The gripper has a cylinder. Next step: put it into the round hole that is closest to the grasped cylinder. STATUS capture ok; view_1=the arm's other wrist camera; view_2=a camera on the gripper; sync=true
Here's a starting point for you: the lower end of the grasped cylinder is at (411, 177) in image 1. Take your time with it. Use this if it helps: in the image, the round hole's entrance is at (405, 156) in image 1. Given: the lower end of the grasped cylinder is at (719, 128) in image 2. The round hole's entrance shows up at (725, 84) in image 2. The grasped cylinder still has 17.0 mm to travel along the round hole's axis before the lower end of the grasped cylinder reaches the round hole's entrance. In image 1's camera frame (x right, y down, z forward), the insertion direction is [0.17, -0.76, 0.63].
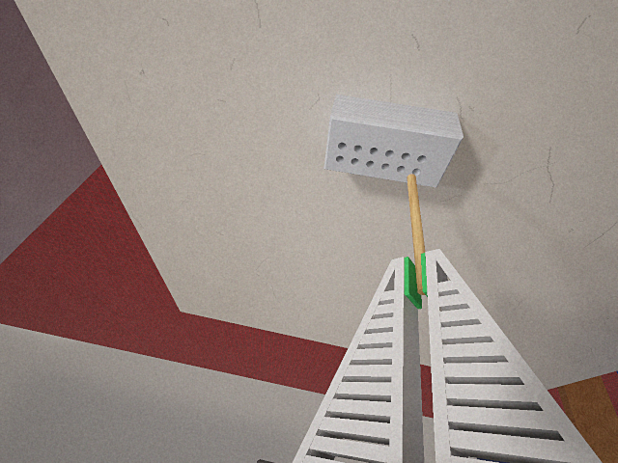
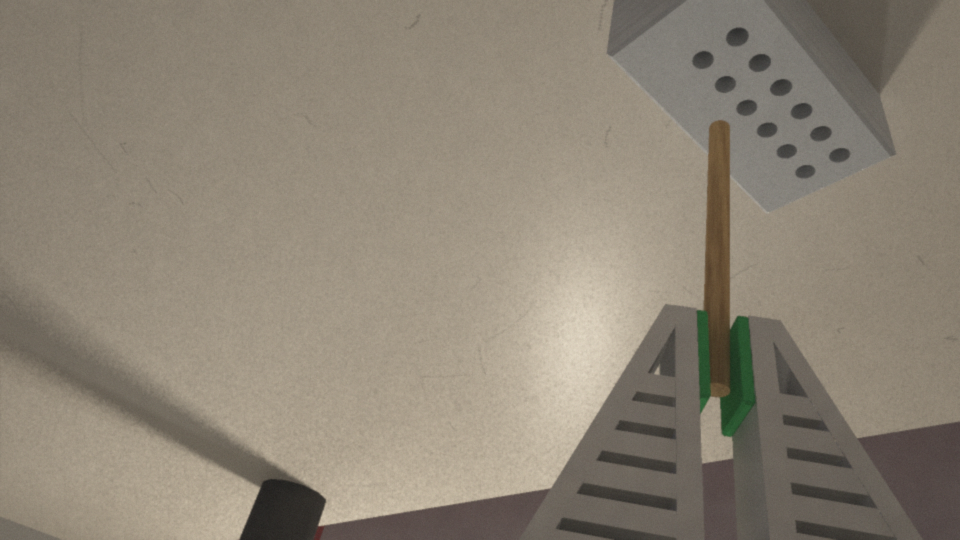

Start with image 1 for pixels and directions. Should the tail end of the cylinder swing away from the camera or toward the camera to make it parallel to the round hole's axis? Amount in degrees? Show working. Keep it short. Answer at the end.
If it were straight, the cylinder would be seen about 39° from end-on
It's seen about 39° from end-on
Its tail end leans 39 - 39 = 0°
=> 0 degrees
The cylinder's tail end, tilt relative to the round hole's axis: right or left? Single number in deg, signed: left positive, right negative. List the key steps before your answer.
Leading end at (411, 177)
50 mm back along its center line: (420, 262)
If it were straight, that would be at (416, 263)
The difference has a component of 4.4 px right
At about 2.85 px/mm, that's 4.4 / 2.85 = 1.5 mm
Its tail end leans asin(1.5 / 50) = 2° that way, so its leading end points left
=> -2
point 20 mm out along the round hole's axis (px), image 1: (406, 181)
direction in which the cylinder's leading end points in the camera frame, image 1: [0.14, -0.75, 0.64]
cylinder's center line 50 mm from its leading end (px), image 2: (716, 323)
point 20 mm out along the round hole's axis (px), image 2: (728, 142)
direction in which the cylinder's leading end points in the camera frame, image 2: [0.23, -0.76, 0.61]
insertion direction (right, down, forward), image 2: [0.20, -0.76, 0.62]
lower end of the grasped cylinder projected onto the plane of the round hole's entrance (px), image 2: (717, 79)
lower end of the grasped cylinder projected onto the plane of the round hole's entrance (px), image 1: (410, 156)
